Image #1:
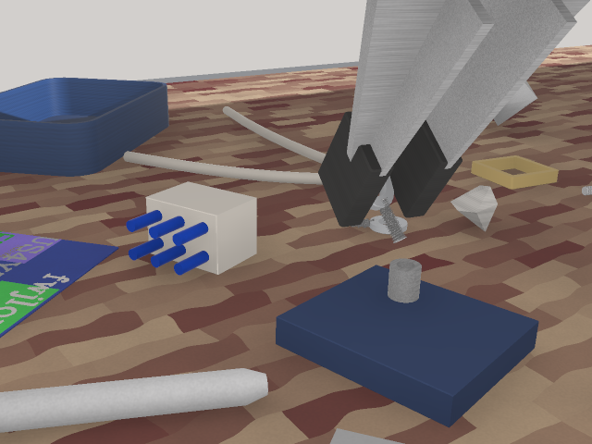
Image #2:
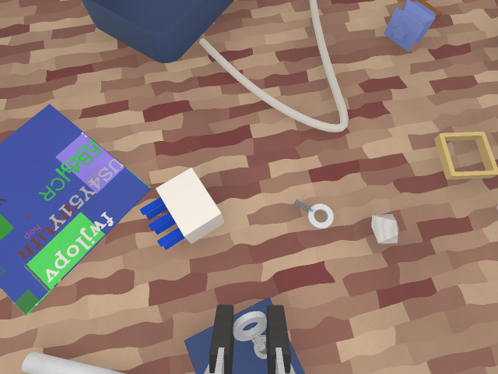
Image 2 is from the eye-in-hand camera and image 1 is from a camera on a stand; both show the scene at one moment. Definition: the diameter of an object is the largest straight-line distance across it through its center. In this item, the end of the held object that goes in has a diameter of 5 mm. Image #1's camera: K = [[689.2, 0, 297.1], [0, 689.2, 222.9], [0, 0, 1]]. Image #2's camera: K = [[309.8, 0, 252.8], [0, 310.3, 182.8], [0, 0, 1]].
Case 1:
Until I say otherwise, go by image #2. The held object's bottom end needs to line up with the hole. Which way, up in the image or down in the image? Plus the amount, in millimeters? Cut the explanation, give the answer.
Down, 2 mm
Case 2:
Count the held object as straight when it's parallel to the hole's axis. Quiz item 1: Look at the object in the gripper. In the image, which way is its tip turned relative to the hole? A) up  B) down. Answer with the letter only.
B
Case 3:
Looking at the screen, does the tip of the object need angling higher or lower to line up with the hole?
Higher
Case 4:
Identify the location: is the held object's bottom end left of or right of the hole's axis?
Left
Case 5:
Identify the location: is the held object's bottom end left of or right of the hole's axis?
Left
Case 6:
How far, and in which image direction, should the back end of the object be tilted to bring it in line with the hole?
16° to the right
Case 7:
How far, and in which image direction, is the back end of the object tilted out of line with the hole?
16° to the left
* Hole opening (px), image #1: (405, 264)
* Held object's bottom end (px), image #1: (400, 240)
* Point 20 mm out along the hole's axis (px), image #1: (410, 208)
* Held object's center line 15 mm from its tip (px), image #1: (380, 199)
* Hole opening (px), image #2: (263, 347)
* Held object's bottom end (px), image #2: (261, 346)
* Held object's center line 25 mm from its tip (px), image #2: (247, 321)
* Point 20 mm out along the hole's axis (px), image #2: (265, 353)
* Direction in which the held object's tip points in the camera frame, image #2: [0.27, 0.76, 0.59]
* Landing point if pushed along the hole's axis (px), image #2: (260, 344)
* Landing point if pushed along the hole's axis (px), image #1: (398, 263)
